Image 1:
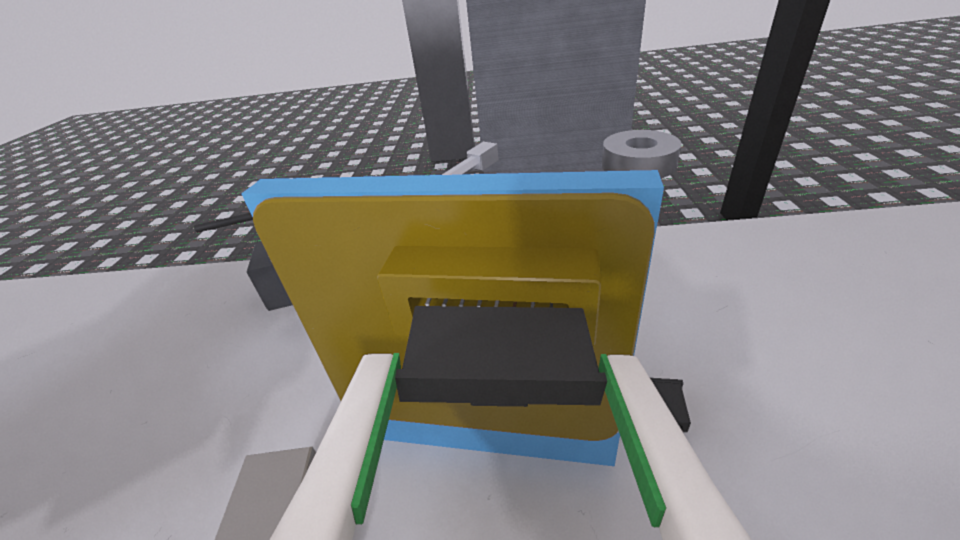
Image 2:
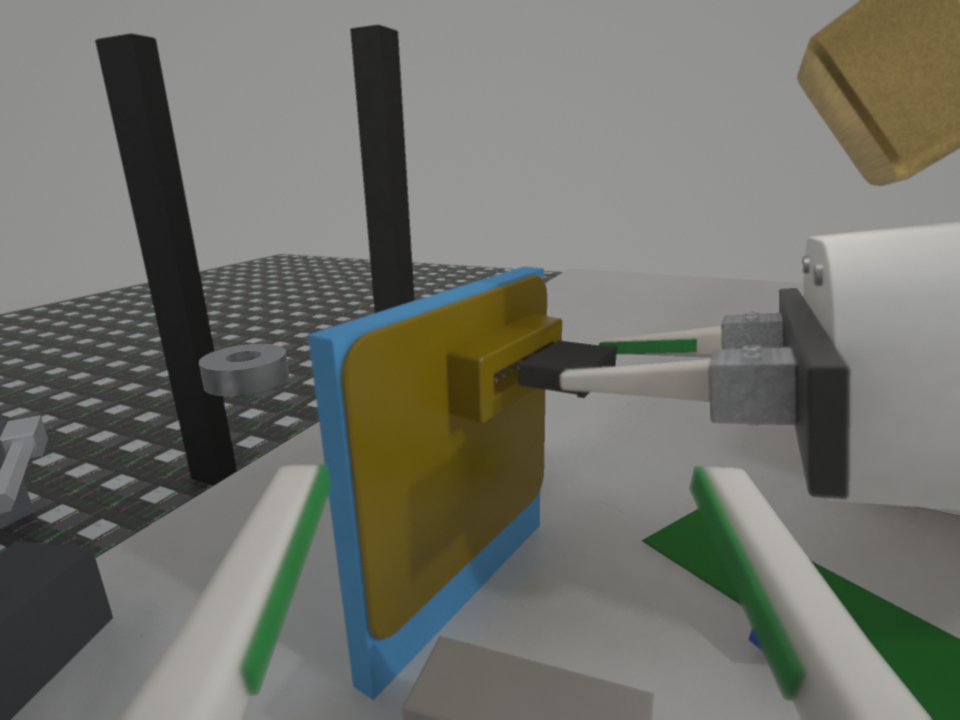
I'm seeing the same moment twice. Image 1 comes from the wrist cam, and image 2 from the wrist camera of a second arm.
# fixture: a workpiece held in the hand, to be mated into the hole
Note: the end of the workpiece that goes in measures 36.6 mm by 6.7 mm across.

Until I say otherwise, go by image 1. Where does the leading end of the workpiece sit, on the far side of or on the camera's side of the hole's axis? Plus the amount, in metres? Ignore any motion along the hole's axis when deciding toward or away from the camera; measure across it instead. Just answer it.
Camera's side, 0.002 m
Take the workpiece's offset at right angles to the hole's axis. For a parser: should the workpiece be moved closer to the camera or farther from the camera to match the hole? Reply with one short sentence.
It should be moved farther from the camera.
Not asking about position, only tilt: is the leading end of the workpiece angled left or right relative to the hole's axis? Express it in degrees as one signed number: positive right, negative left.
-9
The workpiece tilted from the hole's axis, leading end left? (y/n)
Yes
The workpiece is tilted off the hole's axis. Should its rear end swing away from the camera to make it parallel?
Yes
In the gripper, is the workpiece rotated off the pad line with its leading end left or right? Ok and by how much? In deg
Right, 1°
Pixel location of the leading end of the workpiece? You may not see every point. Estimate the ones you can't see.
[498, 317]
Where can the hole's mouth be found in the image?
[486, 311]
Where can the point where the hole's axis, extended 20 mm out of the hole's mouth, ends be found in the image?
[469, 381]
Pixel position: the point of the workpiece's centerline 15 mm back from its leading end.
[499, 371]
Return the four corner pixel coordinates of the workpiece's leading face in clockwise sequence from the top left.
[414, 304], [583, 307], [579, 329], [417, 326]
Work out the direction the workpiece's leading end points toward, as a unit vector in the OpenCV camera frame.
[0.02, -0.62, 0.79]
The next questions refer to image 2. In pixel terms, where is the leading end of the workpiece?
[540, 360]
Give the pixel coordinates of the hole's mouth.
[526, 366]
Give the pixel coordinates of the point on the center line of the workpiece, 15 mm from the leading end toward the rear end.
[586, 367]
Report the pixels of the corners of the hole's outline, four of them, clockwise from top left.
[493, 373], [554, 340], [553, 360], [493, 397]
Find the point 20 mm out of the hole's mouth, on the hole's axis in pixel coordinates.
[584, 378]
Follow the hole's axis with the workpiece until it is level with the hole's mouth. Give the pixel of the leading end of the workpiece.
[531, 359]
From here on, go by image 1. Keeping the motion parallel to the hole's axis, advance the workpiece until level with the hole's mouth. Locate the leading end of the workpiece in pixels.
[500, 307]
